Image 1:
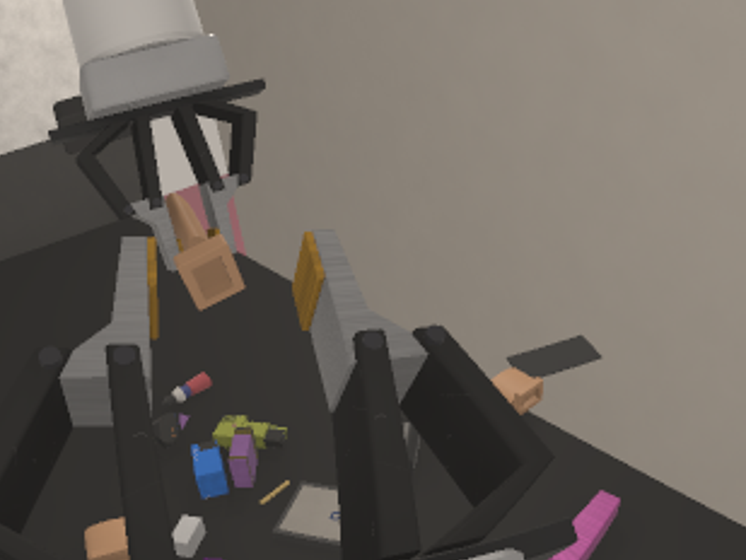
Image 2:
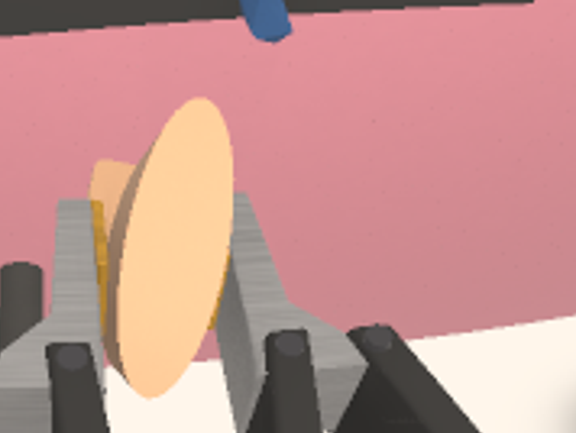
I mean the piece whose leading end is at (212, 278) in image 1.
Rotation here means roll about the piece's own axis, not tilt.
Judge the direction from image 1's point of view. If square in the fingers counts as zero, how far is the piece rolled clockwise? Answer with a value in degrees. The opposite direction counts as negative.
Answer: -13
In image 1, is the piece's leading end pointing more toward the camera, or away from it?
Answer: toward
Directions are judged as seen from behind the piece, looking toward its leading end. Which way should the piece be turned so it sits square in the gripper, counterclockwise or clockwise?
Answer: counterclockwise
